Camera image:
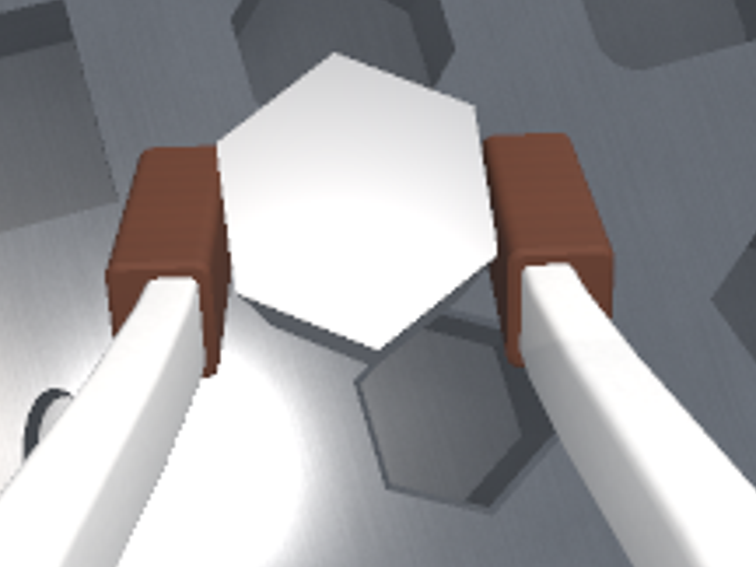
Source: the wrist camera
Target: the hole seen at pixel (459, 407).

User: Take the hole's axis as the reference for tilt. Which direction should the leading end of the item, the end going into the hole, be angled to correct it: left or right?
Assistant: left
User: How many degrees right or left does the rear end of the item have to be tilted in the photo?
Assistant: 7.7° right.
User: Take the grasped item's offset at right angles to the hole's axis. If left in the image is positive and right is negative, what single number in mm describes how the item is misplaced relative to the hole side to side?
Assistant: +16.8 mm
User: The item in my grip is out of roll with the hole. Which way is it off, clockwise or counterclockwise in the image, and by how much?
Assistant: Clockwise, by 8.4°.
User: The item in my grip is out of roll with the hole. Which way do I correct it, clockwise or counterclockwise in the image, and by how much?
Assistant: Counterclockwise, by 8.4°.
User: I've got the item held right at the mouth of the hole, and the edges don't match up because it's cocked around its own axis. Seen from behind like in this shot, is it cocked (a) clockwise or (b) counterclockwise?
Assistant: a
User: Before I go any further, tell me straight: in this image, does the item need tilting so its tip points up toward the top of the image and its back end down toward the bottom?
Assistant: No
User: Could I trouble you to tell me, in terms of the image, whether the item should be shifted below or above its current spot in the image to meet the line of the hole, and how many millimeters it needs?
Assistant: Below, 18.3 mm
